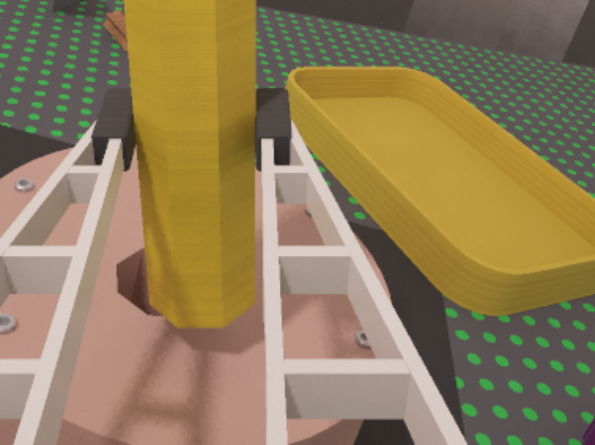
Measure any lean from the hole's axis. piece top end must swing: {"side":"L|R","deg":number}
{"side":"R","deg":13}

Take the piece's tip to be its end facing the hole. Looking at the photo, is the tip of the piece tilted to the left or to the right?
To the right.

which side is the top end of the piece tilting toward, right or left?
left

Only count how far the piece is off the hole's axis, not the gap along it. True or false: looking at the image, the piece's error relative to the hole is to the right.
True

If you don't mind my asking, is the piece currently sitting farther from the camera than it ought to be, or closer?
closer

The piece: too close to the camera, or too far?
Too close

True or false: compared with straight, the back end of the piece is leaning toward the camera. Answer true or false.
true
